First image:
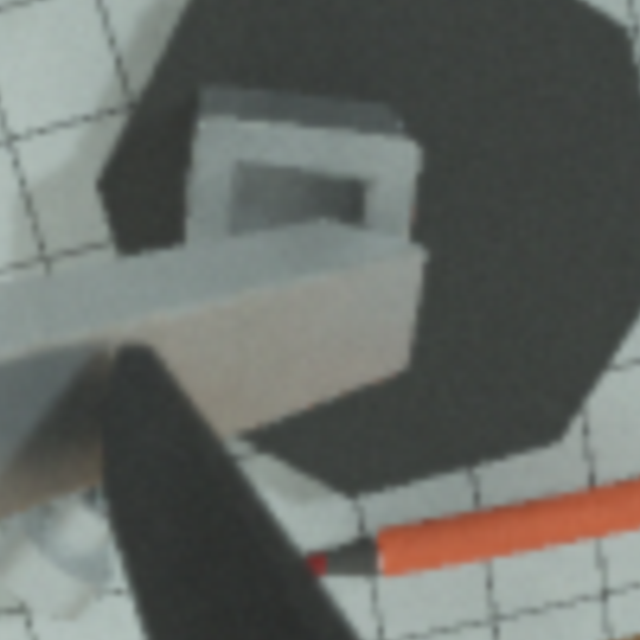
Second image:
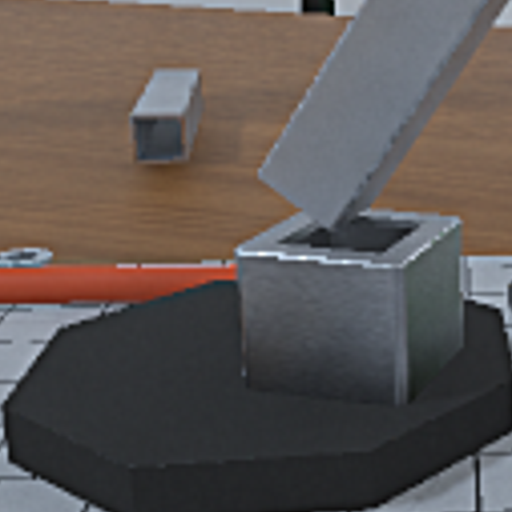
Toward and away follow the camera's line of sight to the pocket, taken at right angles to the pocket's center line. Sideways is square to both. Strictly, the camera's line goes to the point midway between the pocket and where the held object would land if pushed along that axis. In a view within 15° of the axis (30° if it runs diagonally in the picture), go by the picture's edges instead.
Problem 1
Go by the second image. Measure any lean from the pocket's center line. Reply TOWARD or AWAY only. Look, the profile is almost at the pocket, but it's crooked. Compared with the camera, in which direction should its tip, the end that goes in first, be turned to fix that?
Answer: TOWARD

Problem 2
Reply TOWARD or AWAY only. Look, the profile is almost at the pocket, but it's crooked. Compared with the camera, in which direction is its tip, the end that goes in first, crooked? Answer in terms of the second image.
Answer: AWAY

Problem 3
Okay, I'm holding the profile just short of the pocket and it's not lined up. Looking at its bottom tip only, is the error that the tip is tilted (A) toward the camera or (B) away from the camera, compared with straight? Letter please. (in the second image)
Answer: B

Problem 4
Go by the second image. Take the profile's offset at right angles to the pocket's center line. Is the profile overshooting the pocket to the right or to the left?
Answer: left

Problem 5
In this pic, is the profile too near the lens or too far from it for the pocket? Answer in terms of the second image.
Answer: Too far

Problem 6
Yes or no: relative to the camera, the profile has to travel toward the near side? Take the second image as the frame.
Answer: Yes

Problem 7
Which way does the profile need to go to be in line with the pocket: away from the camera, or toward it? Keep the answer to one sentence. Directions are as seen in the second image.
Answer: It needs to go toward the camera.

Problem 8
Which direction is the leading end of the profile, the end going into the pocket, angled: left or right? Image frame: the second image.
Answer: left

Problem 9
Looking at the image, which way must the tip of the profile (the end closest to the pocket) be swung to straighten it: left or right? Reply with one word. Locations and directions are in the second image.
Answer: right
